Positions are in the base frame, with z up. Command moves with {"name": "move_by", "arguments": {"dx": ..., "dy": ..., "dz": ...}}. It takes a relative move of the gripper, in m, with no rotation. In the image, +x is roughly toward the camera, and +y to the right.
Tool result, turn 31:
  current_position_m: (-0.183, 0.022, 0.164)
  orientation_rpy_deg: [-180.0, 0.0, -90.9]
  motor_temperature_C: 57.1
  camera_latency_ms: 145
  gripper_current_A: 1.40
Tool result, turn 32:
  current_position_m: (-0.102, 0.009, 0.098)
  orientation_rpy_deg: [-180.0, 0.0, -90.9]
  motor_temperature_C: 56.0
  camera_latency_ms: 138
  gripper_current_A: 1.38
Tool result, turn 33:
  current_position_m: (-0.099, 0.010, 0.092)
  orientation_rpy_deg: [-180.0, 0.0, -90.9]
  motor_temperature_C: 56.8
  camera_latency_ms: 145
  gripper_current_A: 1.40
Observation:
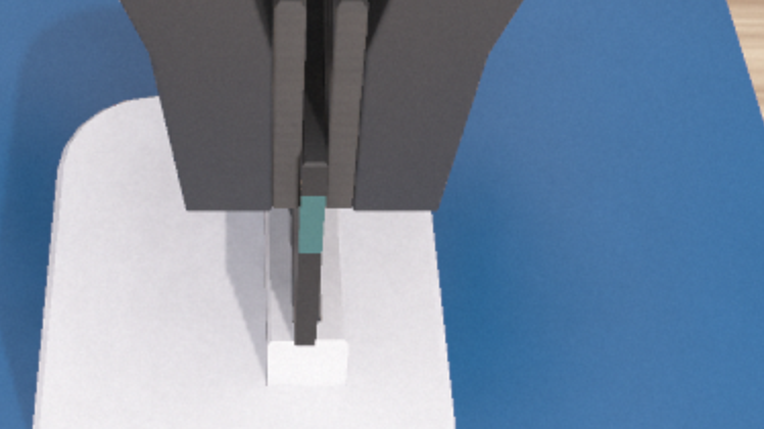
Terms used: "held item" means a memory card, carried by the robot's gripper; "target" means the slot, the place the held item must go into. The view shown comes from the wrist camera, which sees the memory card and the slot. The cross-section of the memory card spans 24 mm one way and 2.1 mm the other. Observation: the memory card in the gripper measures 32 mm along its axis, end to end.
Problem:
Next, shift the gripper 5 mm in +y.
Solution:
{"name": "move_by", "arguments": {"dx": 0.000, "dy": 0.005, "dz": 0.000}}
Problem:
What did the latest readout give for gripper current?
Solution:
1.40 A
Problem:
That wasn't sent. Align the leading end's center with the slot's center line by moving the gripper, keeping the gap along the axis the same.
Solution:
{"name": "move_by", "arguments": {"dx": -0.003, "dy": 0.000, "dz": 0.000}}
